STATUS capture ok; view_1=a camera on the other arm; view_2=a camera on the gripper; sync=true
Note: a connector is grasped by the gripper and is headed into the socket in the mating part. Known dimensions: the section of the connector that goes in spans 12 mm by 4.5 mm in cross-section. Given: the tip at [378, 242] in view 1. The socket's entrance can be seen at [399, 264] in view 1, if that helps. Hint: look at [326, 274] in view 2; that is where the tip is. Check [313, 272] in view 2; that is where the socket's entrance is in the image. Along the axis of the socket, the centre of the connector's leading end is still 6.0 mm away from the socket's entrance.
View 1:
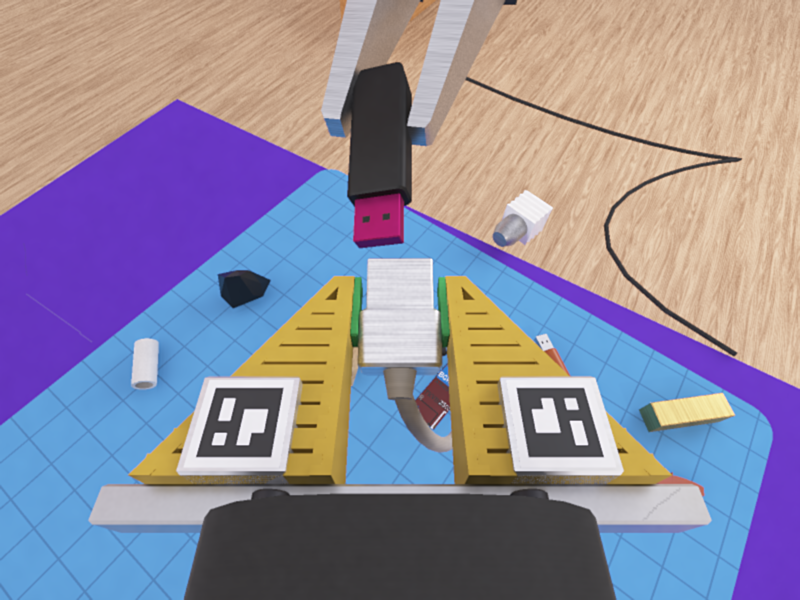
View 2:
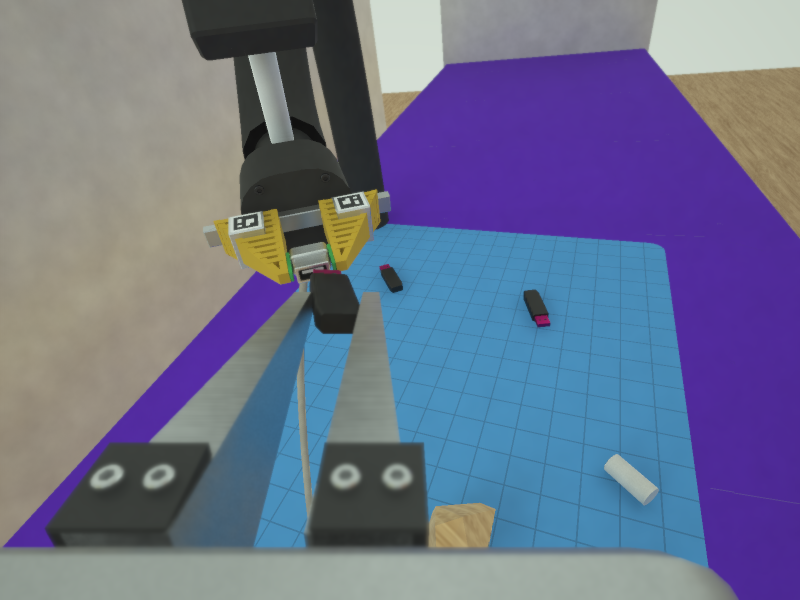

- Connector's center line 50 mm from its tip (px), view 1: [382, 84]
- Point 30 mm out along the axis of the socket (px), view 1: [399, 164]
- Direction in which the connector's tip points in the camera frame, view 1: [-0.01, 0.95, -0.32]
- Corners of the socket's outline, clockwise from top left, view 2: [298, 270], [326, 264], [328, 274], [300, 281]
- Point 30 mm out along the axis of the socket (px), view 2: [319, 299]
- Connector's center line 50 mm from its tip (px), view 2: [339, 320]
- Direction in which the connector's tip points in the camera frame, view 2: [-0.23, -0.36, 0.90]
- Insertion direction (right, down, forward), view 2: [-0.25, -0.40, 0.88]
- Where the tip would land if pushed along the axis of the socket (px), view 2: [325, 269]
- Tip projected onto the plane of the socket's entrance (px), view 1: [377, 264]
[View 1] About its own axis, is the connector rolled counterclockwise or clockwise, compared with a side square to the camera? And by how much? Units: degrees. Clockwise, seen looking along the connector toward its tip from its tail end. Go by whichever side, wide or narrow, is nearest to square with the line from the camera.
Clockwise, 19°
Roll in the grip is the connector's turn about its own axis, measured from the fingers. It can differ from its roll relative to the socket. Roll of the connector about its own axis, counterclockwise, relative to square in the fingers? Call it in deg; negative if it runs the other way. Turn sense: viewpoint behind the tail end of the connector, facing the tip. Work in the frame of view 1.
-7
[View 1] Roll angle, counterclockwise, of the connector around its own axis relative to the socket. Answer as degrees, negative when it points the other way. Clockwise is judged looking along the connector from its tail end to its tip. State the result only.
-15
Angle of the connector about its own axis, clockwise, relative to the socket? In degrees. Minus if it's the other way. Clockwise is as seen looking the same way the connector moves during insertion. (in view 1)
15
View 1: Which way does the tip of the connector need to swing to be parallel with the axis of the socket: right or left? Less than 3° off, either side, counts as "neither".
neither
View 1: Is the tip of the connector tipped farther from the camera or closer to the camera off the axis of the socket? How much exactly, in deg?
Farther, 3°
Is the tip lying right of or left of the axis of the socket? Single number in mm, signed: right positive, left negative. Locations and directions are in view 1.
-5
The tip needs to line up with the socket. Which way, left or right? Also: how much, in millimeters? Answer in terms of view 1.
Right, 5 mm
